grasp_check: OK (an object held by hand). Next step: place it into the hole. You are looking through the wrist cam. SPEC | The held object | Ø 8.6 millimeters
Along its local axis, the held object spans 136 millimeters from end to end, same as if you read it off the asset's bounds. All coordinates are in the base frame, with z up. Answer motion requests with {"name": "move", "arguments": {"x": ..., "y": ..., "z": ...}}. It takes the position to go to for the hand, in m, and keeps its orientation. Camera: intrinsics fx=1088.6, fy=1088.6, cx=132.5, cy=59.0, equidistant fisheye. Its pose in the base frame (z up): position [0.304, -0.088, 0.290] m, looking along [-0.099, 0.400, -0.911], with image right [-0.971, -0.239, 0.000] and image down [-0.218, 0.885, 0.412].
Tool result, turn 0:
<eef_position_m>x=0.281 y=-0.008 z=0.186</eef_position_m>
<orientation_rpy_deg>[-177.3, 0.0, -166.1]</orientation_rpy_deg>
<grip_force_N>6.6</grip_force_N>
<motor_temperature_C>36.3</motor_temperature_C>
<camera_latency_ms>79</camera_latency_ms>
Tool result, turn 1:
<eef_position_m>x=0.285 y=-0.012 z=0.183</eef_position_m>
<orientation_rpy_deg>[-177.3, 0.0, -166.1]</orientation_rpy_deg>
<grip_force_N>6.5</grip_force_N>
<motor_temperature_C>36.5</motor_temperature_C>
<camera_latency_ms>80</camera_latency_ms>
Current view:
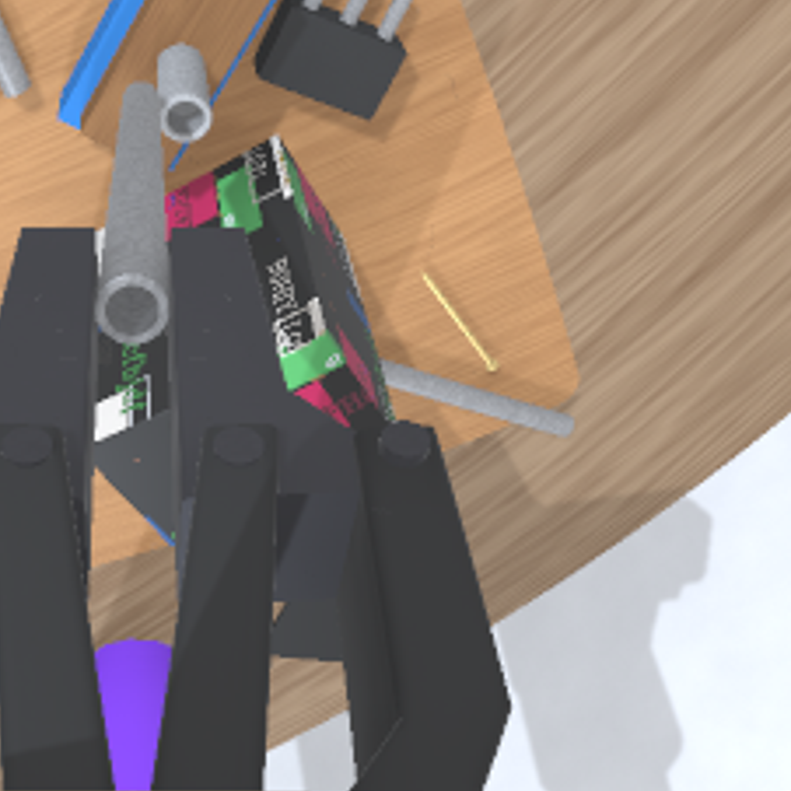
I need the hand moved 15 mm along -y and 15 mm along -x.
{"name": "move", "arguments": {"x": 0.270, "y": -0.027, "z": 0.183}}
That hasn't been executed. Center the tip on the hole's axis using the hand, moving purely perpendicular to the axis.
{"name": "move", "arguments": {"x": 0.273, "y": -0.009, "z": 0.183}}
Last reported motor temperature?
36.5 C
